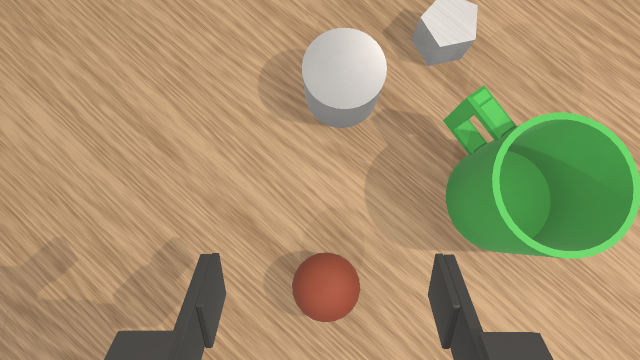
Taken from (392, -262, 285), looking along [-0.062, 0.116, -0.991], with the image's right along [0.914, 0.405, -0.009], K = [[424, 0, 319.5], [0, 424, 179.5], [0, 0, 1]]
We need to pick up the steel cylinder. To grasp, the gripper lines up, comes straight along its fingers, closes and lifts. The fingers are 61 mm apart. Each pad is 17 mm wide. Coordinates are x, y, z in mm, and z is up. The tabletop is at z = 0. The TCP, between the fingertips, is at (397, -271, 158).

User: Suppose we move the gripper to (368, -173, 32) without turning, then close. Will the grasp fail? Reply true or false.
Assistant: false

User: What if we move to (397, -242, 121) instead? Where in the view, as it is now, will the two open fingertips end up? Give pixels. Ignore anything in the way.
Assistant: (278, 195) and (435, 195)

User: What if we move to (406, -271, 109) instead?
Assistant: (271, 272) and (421, 272)
